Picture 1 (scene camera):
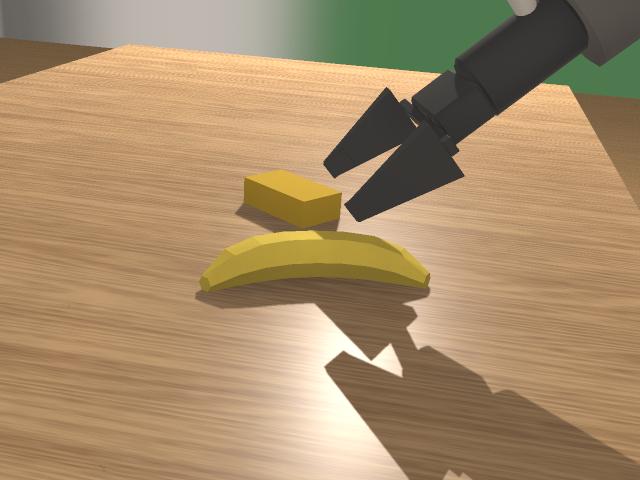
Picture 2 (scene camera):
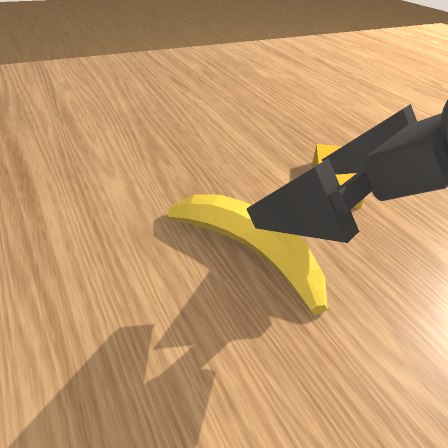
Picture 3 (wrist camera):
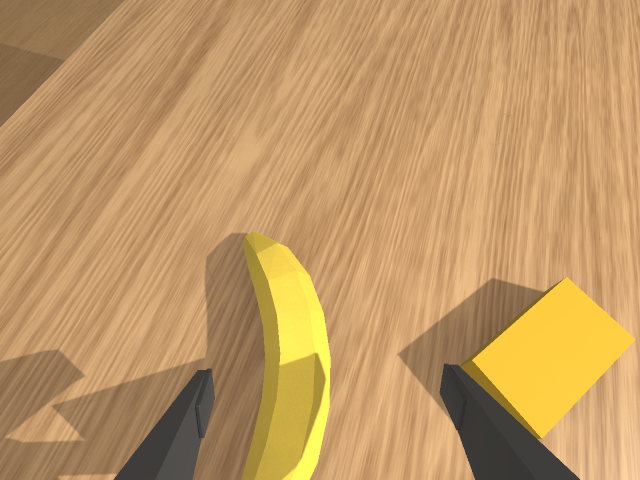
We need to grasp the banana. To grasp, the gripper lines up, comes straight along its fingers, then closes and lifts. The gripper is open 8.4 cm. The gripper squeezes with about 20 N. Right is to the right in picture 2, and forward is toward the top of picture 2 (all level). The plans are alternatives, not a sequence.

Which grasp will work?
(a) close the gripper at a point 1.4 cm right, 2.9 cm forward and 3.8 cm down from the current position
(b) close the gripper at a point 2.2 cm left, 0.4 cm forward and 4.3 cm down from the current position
(b)

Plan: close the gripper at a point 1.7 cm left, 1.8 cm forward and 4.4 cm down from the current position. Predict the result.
It's held firmly, and lifts cleanly.

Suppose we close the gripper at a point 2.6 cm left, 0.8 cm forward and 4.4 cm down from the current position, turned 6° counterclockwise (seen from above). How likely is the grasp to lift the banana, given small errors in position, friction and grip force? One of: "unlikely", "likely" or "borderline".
likely
